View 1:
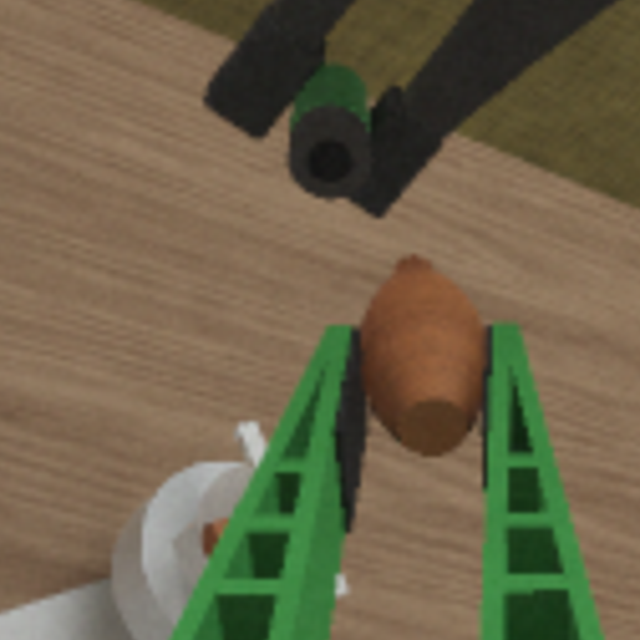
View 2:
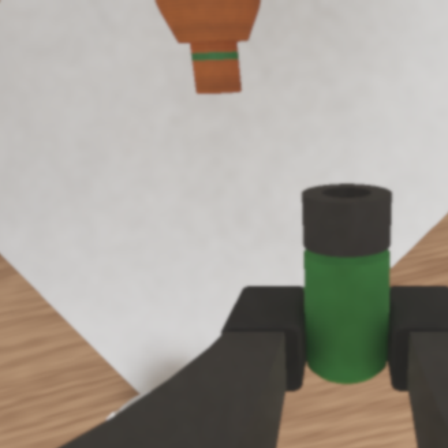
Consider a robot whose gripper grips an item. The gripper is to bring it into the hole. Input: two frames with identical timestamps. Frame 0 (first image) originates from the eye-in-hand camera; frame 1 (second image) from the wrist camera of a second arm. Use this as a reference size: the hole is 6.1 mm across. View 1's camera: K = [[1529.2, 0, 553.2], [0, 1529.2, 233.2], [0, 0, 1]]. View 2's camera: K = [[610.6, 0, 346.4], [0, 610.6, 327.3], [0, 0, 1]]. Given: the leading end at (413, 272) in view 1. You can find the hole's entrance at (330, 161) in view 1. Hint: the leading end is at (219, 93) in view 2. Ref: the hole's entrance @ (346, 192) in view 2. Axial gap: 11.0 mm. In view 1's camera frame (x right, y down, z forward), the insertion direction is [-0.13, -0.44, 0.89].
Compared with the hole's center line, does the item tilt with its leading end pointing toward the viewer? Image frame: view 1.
Yes
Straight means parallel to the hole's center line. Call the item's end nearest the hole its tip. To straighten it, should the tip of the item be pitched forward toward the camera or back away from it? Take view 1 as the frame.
The tip should be pitched back away from the camera.
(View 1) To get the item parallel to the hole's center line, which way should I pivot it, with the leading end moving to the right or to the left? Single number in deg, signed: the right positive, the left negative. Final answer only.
1
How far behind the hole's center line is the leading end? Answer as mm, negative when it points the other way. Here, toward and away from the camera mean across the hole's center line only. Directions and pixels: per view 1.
11.2
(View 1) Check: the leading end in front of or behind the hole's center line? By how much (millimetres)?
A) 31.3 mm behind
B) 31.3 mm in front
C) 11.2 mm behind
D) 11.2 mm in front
C
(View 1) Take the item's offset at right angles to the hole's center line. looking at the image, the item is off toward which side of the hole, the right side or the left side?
the right side
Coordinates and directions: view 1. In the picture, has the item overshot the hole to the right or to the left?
It has overshot to the right.
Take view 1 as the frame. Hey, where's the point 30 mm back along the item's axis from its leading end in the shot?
(429, 404)
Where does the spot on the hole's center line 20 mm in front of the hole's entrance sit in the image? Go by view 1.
(329, 227)
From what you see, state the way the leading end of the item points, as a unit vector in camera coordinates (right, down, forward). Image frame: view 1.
[-0.14, -0.47, 0.87]
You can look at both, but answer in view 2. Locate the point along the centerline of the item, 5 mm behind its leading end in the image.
(213, 45)
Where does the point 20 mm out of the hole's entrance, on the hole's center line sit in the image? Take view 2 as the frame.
(346, 4)
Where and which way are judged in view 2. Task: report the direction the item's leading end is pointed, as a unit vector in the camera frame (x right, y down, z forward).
[0.04, 0.92, 0.40]
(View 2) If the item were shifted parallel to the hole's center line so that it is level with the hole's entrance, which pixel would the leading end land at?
(226, 188)
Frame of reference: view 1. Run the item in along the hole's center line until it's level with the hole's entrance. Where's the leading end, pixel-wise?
(409, 234)
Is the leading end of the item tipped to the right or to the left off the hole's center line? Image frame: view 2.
Right
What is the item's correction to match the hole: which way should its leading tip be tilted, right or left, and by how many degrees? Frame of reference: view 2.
Left, 2 degrees
